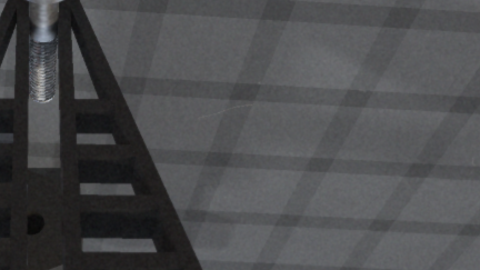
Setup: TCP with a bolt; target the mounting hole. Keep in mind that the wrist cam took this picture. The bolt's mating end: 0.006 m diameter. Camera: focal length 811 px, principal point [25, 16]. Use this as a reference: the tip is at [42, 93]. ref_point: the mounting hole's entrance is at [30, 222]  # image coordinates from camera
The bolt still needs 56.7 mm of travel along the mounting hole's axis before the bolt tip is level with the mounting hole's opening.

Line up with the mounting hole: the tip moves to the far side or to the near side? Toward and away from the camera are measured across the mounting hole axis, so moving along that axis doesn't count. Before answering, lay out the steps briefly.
Tip at [42, 93], mounting hole at [30, 222]
Gap along the axis ≈ 56.7 mm
Pushed straight in, it lands at [39, 232]
Its miss has a component of 9.2 px to the near side
Scale that way ≈ 3.31 px/mm
Offset = 9.2 / 3.31 = 2.8 mm
Final answer: far side

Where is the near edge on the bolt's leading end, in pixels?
[42, 103]

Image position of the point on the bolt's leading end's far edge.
[42, 82]

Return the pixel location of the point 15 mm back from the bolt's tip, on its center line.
[43, 45]

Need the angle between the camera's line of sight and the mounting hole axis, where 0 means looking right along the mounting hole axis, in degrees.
32

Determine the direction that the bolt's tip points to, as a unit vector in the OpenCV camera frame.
[0.00, 0.72, 0.70]

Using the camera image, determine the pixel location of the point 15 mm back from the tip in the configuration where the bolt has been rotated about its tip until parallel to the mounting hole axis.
[43, 45]
